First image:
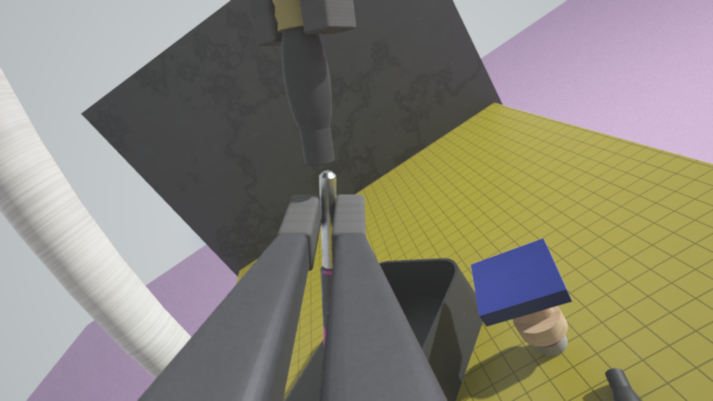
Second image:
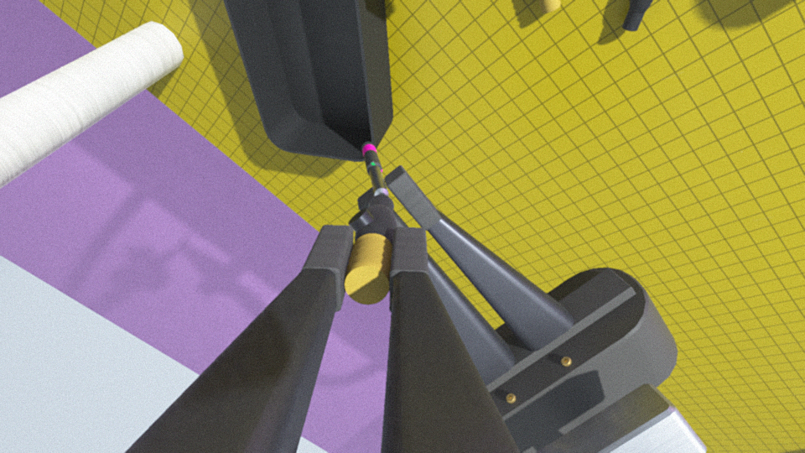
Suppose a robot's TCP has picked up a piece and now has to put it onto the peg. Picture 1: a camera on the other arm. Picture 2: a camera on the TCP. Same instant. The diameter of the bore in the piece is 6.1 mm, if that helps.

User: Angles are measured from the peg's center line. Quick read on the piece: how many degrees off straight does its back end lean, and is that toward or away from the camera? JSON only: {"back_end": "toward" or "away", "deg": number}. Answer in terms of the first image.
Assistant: {"back_end": "away", "deg": 6}
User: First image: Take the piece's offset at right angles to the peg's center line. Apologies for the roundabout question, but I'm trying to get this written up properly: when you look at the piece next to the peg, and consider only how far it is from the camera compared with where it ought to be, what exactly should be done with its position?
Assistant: Move it farther from the camera
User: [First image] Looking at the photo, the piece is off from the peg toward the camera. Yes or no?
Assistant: Yes
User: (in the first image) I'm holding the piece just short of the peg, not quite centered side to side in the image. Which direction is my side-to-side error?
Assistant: Leftward.
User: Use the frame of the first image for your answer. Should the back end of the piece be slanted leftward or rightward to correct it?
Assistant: It should be slanted rightward.
